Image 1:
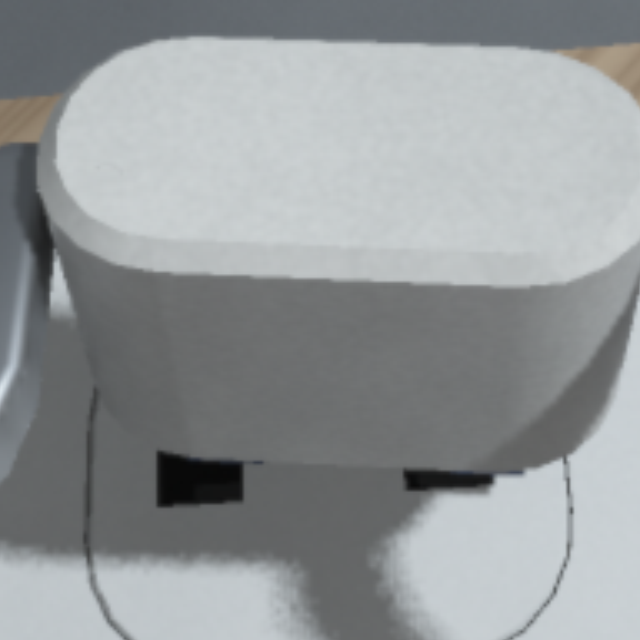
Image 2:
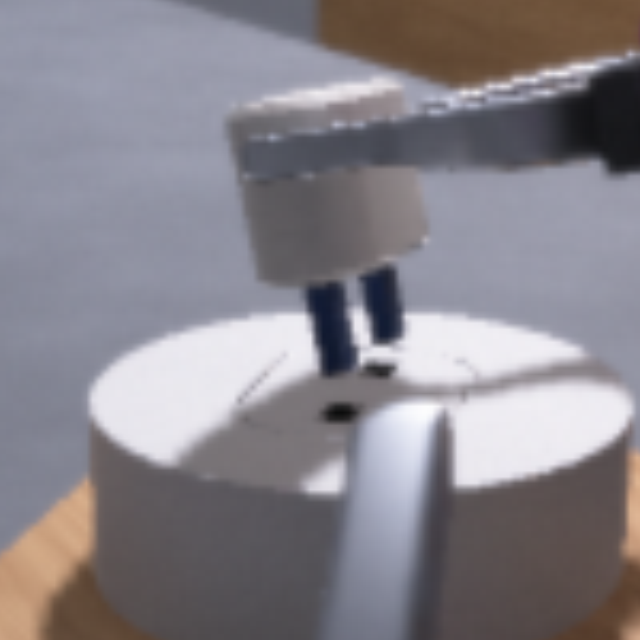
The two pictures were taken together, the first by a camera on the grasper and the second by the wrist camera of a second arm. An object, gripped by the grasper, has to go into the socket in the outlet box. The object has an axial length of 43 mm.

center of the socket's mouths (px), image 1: [322, 465]
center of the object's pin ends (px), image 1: [357, 449]
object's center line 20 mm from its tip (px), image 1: [353, 327]
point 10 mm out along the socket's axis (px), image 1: [307, 438]
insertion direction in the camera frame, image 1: [0.12, 0.45, 0.89]
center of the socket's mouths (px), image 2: [360, 389]
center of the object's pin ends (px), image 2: [366, 356]
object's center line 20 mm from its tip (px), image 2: [343, 236]
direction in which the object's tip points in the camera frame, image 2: [0.15, 0.97, 0.19]
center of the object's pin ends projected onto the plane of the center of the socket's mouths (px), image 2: [366, 382]
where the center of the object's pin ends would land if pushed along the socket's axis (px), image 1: [362, 461]

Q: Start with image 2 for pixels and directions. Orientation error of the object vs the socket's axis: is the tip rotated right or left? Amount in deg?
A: 11 degrees right

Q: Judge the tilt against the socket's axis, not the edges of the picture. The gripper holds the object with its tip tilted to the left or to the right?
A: The tip is tilted to the right.

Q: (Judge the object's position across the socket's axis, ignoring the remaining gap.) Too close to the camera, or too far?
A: Too far.

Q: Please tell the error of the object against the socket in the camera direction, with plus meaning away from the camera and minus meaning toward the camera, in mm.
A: +3.4 mm

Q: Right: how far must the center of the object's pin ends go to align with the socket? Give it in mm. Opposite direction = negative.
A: -0.8

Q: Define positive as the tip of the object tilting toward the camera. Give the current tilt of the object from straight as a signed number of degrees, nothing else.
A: 9

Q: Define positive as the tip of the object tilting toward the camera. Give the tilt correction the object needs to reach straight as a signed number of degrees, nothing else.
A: -9

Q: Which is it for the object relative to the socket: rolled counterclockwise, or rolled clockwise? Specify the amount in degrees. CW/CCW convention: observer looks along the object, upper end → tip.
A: 5 degrees clockwise

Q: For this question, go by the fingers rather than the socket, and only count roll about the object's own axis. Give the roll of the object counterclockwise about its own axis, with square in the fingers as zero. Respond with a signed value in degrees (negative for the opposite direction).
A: -5
